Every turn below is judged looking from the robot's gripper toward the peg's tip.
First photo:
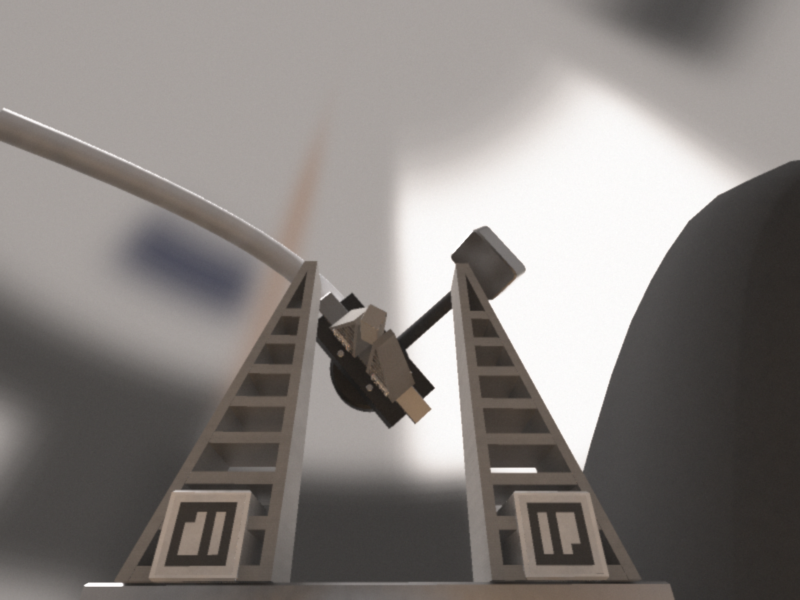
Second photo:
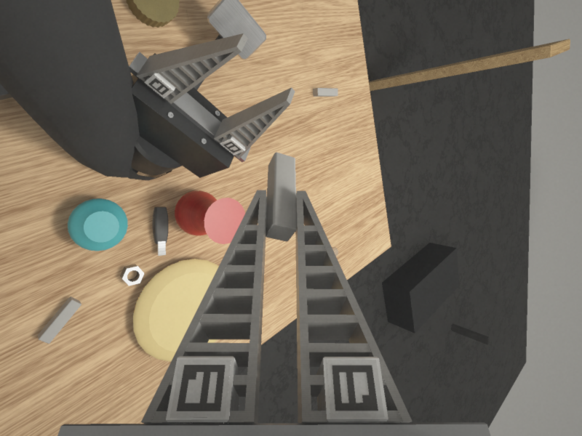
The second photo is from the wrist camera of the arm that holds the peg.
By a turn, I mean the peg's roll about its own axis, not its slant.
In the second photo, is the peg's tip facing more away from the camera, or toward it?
Away
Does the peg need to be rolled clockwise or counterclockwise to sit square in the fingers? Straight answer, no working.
Counterclockwise
